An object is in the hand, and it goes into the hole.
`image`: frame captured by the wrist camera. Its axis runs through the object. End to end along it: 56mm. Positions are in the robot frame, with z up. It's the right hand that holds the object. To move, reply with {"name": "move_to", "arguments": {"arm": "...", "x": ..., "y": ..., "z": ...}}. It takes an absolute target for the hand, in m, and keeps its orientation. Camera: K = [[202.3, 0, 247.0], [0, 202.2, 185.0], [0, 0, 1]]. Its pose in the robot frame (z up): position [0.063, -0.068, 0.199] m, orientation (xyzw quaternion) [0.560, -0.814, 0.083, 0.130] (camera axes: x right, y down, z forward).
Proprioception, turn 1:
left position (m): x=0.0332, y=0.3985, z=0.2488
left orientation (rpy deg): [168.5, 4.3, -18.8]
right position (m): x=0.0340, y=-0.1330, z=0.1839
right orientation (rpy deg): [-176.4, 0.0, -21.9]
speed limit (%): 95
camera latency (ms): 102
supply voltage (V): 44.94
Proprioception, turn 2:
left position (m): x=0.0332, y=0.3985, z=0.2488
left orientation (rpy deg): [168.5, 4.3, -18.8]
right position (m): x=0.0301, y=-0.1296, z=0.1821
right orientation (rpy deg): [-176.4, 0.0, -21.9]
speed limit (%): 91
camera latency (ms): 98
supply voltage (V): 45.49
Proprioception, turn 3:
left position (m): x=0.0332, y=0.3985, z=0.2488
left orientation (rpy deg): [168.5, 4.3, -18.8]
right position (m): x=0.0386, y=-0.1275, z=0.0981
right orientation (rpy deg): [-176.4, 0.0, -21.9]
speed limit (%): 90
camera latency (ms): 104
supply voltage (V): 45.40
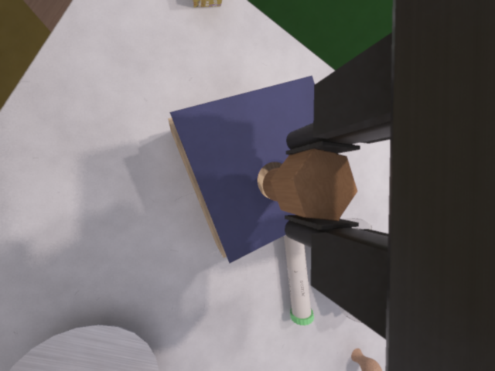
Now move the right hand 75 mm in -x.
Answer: {"name": "move_to", "arguments": {"arm": "right", "x": -0.0364, "y": -0.1275, "z": 0.0981}}
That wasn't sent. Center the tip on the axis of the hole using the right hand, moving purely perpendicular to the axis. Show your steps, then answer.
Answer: Now at x=0.0386, y=-0.1275, z=0.0981
Move by x=0.0017, y=-0.0041, z=0.0000
x: 0.0386 + 0.0017 = 0.0403
y: -0.1275 - 0.0041 = -0.1316
z: 0.0981 + 0.0000 = 0.0981
So: {"name": "move_to", "arguments": {"arm": "right", "x": 0.0403, "y": -0.1316, "z": 0.0981}}
